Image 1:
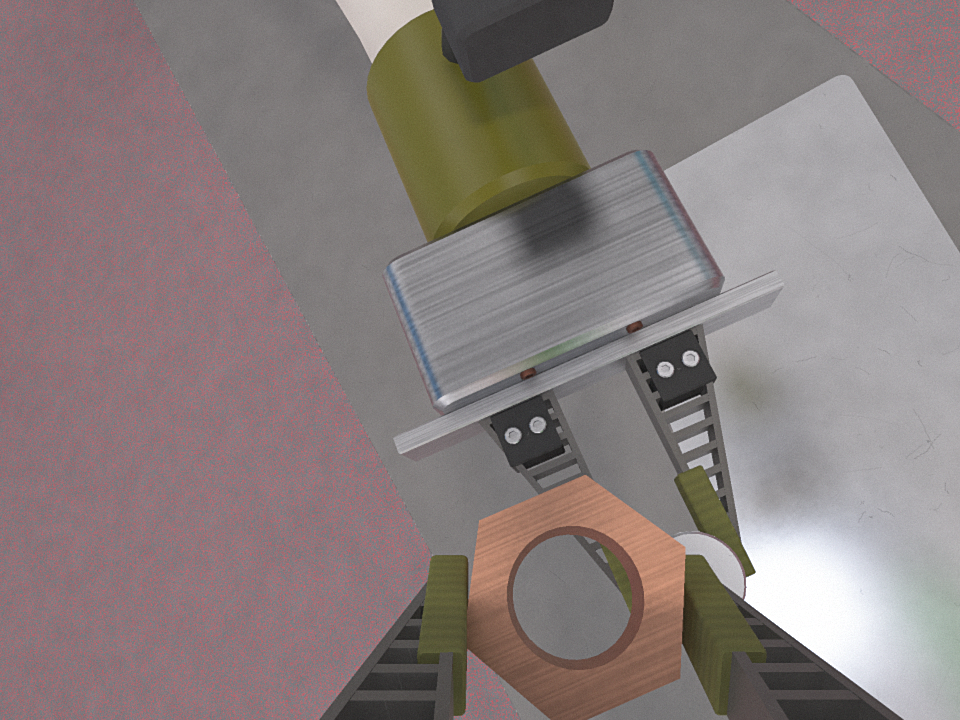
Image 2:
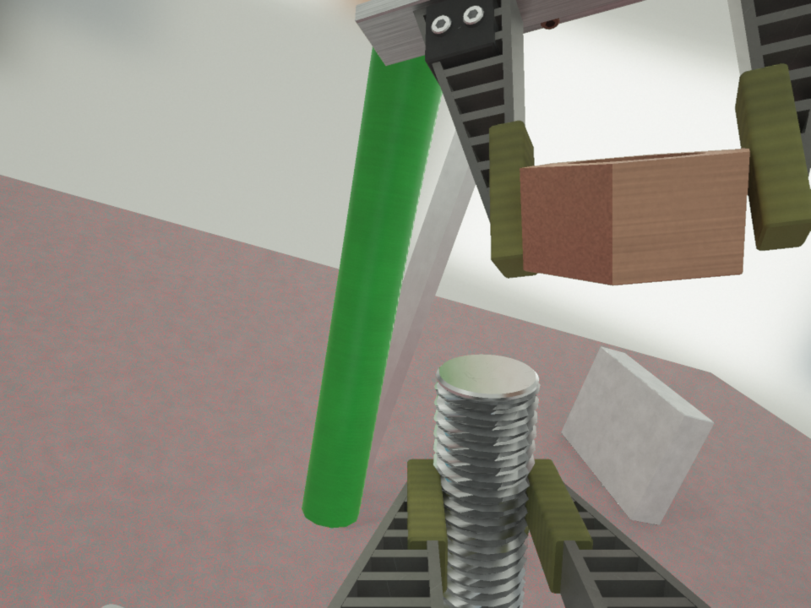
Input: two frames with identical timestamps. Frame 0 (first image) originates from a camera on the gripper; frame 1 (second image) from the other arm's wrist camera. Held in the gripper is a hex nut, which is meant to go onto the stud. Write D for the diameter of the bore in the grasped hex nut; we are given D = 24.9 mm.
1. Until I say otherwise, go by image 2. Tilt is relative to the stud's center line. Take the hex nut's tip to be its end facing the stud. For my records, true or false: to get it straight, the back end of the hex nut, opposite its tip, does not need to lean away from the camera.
True
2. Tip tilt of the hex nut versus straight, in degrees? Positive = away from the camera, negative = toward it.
-2°
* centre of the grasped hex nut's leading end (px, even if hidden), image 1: [572, 595]
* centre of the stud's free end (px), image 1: [696, 580]
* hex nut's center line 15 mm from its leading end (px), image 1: [574, 595]
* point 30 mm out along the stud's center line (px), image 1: [709, 573]
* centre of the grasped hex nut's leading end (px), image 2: [633, 261]
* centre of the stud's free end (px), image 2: [487, 372]
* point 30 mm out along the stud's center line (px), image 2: [493, 242]
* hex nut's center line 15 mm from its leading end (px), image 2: [633, 186]
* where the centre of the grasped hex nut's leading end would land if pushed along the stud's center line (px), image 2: [618, 384]
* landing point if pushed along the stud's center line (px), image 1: [580, 597]
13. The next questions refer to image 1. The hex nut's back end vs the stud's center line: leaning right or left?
right
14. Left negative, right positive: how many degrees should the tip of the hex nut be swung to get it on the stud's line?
6°
